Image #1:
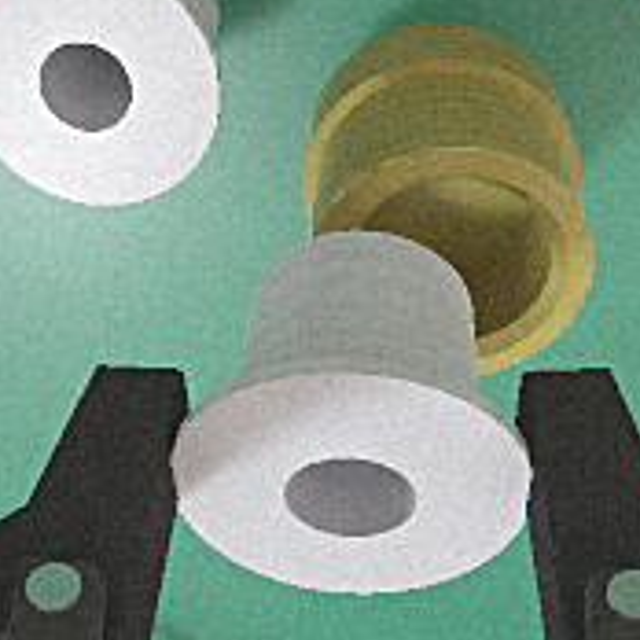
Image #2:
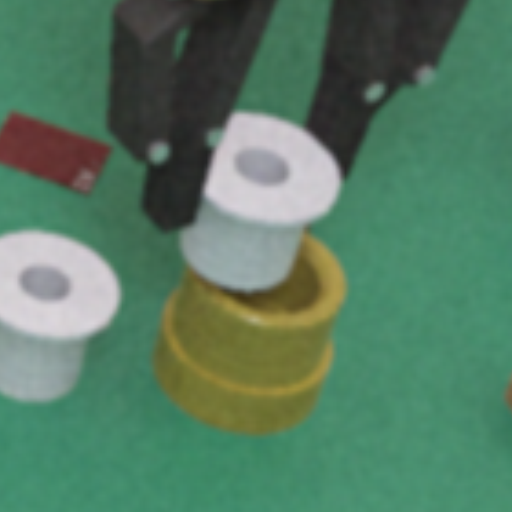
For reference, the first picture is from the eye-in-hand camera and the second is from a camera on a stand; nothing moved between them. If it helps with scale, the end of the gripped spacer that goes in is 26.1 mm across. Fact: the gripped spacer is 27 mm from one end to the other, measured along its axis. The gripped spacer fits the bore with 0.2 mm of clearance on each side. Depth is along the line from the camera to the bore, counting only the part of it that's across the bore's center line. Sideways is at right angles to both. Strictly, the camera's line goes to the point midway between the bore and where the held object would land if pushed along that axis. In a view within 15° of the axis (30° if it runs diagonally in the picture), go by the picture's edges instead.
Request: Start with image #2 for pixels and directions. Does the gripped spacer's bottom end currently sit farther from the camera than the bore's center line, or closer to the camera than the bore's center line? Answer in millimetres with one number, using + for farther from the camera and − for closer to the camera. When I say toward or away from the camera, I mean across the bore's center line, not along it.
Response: -7.7
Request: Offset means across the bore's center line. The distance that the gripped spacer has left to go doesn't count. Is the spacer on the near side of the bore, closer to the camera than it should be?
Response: Yes
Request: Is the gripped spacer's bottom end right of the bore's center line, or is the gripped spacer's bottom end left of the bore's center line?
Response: Left
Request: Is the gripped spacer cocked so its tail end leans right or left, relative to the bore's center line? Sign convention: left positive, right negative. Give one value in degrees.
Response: 0
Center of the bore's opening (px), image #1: (451, 275)
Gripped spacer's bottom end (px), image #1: (362, 319)
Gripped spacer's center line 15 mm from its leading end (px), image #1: (356, 411)
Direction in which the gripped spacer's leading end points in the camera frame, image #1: [0.03, -0.45, 0.89]
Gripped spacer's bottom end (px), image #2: (236, 249)
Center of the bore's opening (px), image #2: (267, 269)
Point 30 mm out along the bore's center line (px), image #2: (296, 176)
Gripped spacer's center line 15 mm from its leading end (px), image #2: (250, 203)
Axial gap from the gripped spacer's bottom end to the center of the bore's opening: 9.9 mm
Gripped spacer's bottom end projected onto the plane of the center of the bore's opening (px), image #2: (227, 279)
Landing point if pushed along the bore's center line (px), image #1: (363, 270)
